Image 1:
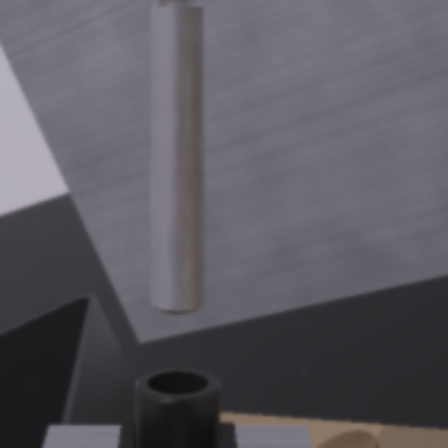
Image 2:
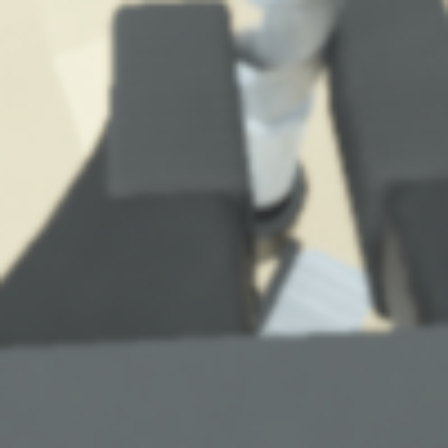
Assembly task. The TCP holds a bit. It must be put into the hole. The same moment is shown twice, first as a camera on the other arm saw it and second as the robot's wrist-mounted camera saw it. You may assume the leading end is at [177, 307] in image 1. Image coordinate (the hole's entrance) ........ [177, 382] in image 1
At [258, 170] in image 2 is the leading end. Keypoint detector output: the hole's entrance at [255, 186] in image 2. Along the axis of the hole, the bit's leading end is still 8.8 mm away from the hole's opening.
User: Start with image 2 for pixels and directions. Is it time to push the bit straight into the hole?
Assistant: Yes. It's lined up and straight, so guide it straight in.
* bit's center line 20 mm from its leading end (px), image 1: [177, 139]
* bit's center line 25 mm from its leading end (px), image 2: [267, 120]
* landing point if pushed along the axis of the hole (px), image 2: [255, 185]
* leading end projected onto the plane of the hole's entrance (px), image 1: [177, 382]
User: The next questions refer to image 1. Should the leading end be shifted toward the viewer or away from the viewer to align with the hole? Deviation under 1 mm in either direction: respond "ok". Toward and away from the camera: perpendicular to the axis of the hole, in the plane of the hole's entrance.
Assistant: ok
